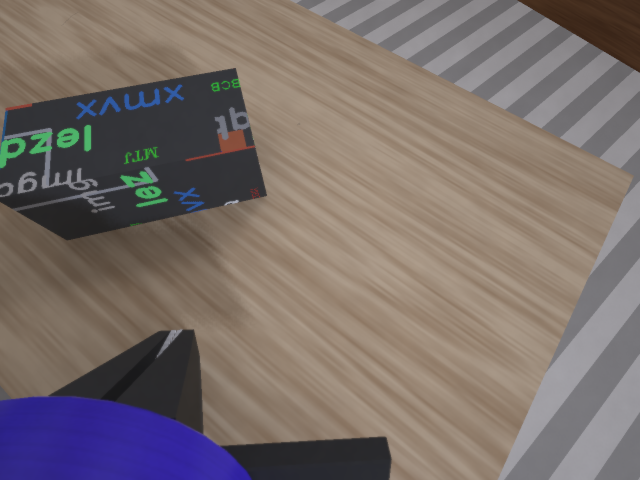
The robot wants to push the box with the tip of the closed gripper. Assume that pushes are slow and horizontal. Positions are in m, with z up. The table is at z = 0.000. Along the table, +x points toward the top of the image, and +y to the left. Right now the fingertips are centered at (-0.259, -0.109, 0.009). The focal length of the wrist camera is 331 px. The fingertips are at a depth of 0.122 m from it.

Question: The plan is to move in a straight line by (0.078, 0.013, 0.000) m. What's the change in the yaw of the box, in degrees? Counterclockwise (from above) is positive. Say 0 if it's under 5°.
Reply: 15
